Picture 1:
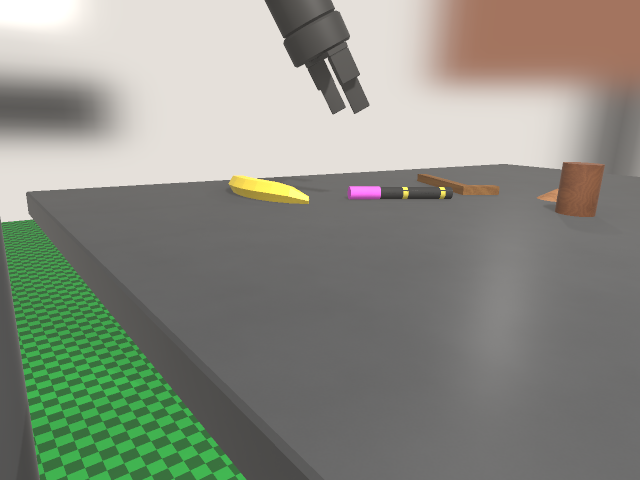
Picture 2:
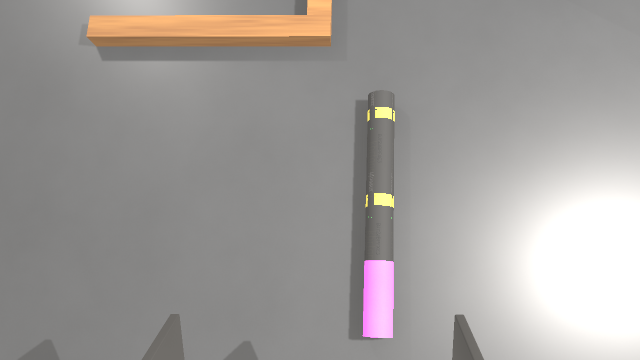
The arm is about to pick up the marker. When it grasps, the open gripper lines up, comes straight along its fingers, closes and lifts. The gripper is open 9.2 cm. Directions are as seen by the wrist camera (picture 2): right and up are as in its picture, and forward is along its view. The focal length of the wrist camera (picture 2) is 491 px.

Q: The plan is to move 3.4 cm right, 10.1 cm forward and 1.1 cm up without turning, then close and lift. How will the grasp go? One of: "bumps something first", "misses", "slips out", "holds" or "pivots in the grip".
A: holds

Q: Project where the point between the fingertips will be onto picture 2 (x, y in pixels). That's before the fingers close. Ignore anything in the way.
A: (379, 259)

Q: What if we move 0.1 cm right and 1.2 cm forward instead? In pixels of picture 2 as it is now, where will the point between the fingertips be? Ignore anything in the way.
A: (318, 330)

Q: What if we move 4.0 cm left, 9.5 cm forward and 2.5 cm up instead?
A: (243, 235)

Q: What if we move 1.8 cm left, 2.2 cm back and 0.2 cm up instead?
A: (254, 358)
